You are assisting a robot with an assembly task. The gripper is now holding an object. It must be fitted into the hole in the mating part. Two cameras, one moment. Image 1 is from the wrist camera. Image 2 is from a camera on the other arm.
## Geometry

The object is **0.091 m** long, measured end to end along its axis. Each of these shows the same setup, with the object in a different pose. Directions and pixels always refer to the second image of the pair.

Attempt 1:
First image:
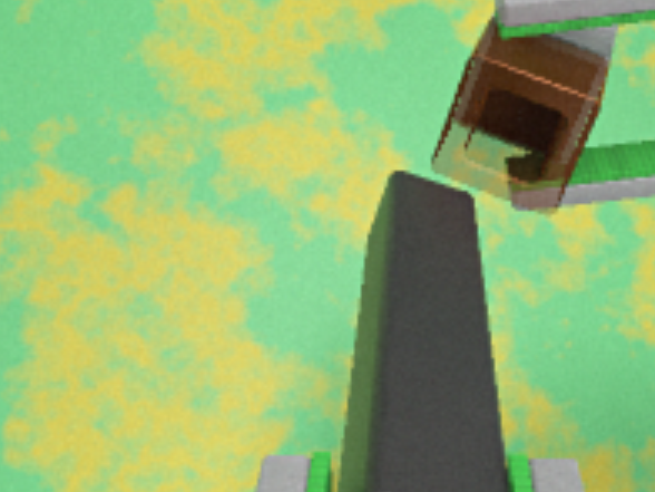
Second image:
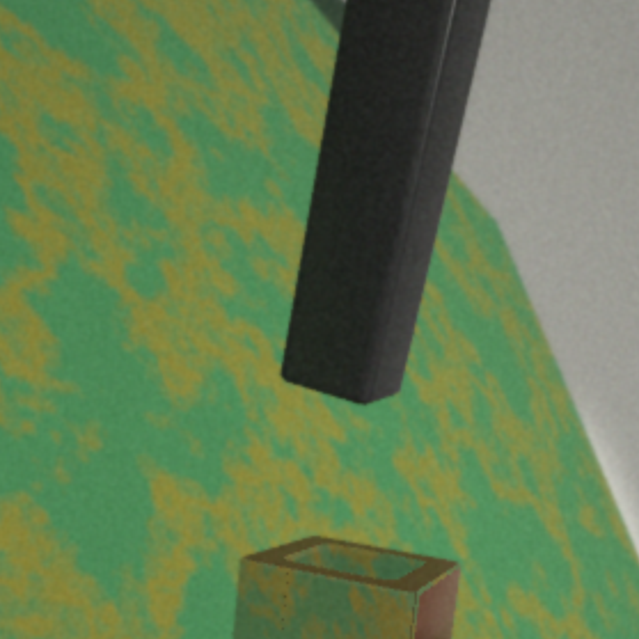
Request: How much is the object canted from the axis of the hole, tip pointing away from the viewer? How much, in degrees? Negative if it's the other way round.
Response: 13
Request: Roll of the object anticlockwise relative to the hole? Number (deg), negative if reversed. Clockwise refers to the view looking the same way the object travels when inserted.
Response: -1
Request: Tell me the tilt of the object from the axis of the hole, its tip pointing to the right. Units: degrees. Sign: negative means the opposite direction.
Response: -6
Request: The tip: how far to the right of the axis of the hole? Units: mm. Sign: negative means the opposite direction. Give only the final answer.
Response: -5
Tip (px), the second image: (340, 387)

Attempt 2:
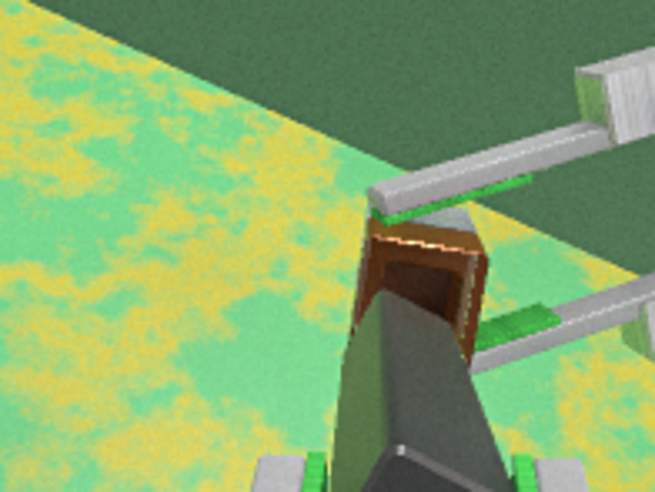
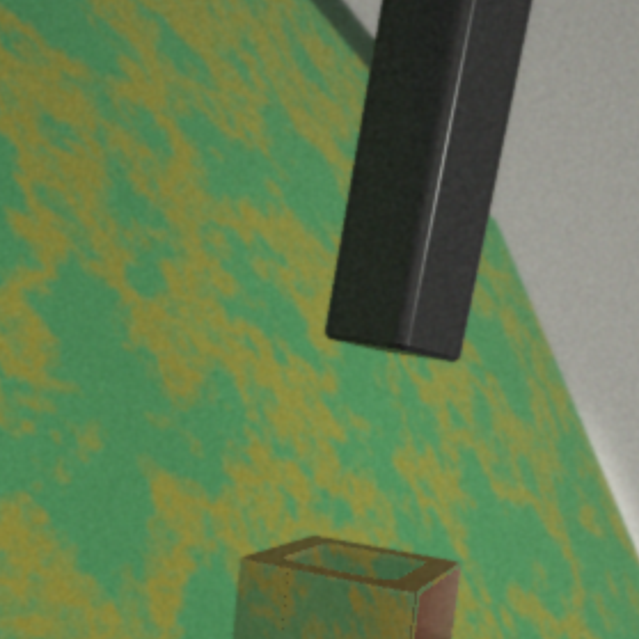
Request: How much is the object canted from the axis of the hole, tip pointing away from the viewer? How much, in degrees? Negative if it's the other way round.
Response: 1
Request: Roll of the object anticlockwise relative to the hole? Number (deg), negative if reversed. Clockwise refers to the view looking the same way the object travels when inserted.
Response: -19
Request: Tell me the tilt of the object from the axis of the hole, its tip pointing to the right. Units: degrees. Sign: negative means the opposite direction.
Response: -4
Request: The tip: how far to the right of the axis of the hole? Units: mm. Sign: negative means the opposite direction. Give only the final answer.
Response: 2
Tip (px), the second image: (391, 350)

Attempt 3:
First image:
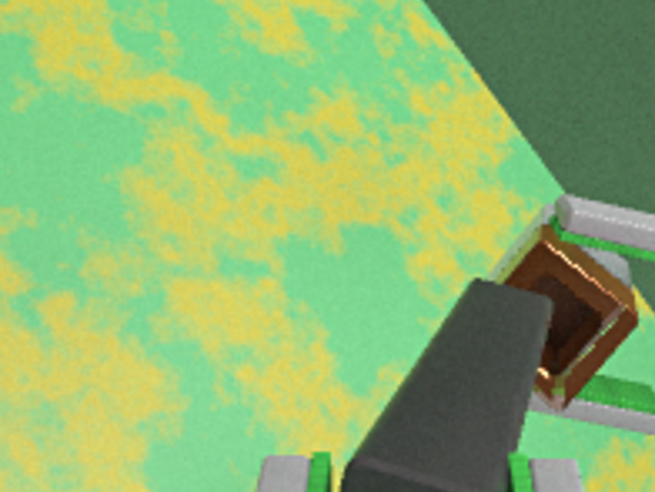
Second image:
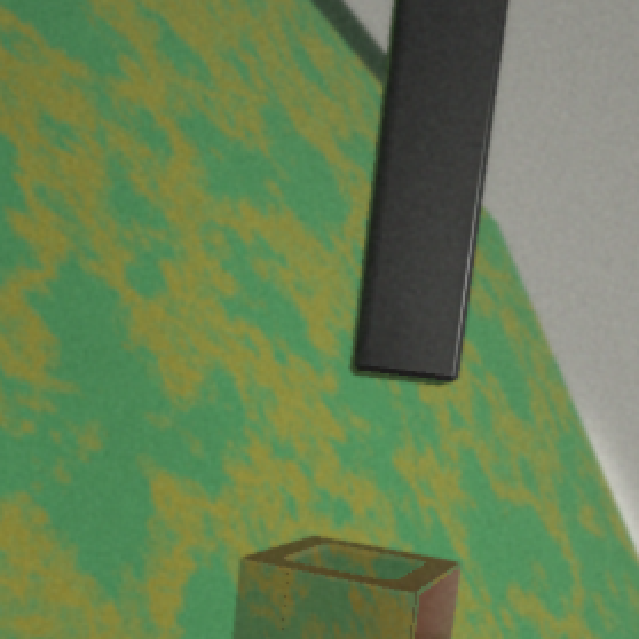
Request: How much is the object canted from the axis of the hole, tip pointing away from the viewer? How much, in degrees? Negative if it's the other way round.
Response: -2
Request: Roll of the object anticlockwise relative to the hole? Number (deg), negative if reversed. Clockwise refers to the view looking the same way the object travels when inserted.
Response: 24
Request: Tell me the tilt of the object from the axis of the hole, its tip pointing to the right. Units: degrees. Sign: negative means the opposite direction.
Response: 0
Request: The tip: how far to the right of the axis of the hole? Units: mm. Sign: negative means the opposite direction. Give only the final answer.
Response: 3
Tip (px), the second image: (401, 378)

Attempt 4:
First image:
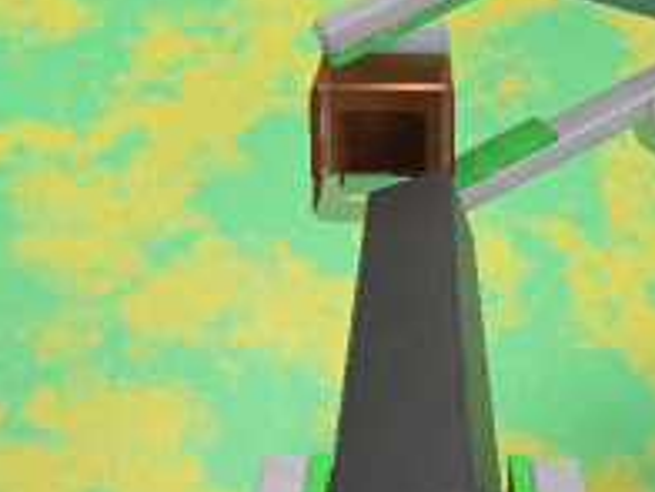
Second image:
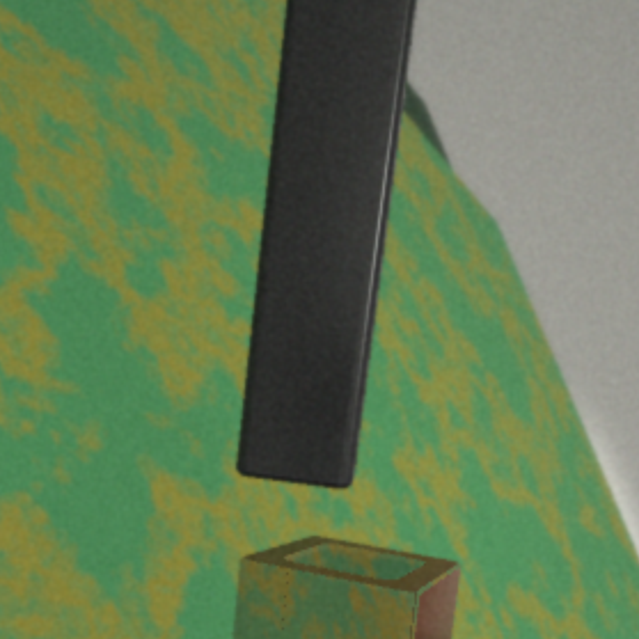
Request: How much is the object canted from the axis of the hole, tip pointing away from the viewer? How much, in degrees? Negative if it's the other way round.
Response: 0
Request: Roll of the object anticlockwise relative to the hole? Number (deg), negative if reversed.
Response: 19
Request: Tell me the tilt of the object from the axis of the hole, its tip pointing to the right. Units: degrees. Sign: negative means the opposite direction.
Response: -1
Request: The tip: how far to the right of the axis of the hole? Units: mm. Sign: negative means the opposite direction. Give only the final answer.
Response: -9
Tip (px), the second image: (297, 477)

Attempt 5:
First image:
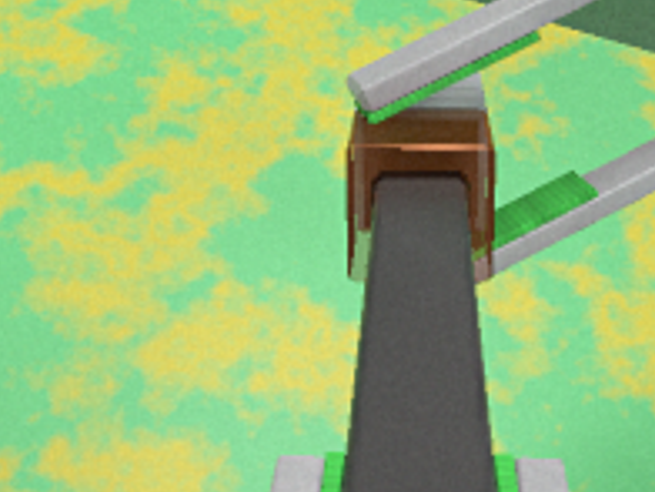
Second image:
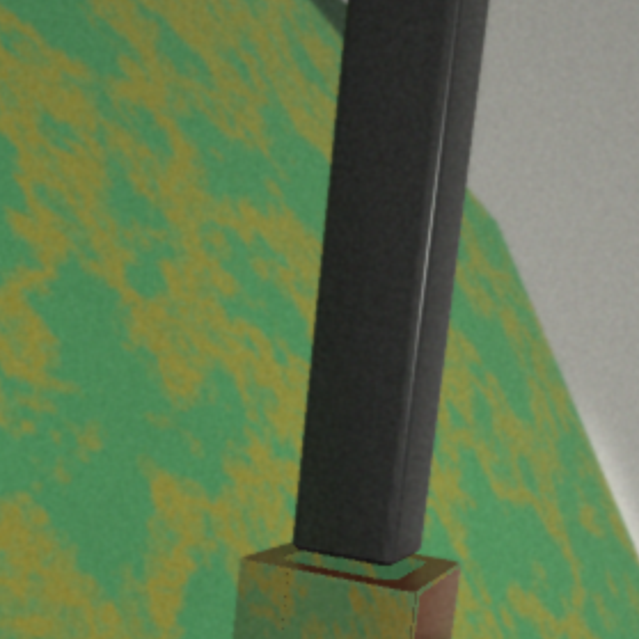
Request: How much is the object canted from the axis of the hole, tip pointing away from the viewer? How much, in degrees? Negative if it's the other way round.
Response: 0
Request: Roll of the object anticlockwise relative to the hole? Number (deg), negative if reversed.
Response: 0
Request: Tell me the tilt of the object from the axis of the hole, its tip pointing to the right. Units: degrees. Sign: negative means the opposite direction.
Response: 0
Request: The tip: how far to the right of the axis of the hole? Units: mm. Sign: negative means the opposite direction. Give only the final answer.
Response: 0
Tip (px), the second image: (357, 550)

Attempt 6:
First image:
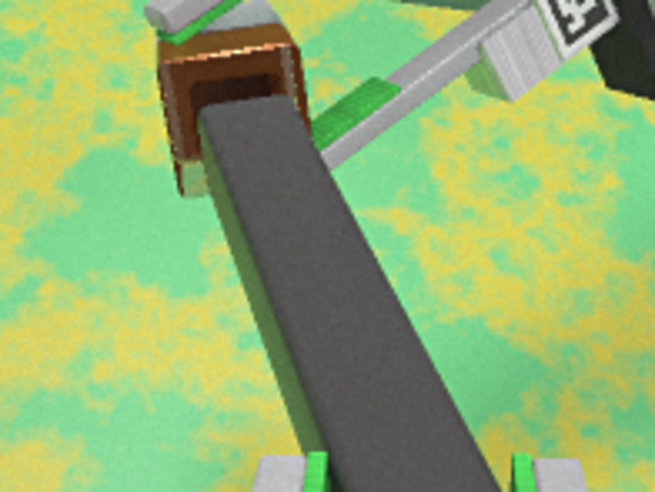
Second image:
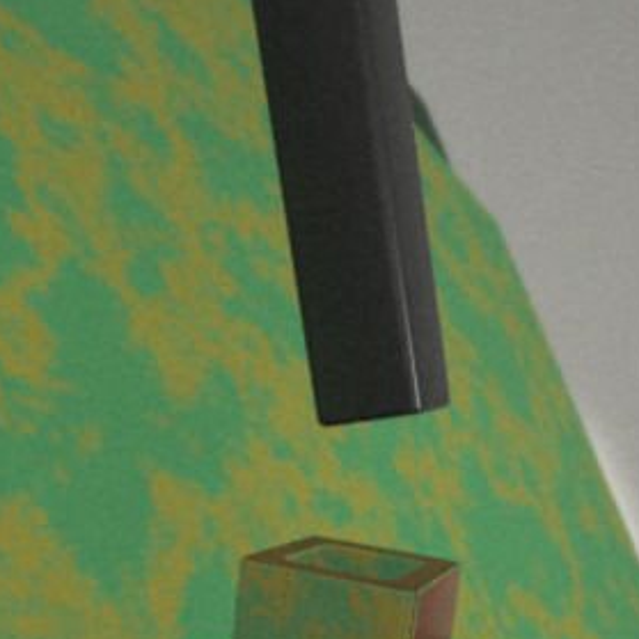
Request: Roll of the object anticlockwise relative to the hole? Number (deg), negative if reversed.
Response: -2
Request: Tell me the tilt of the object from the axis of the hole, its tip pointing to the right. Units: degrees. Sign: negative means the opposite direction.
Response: 15
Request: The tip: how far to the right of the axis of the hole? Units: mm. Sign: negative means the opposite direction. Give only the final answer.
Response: 2
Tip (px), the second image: (386, 417)
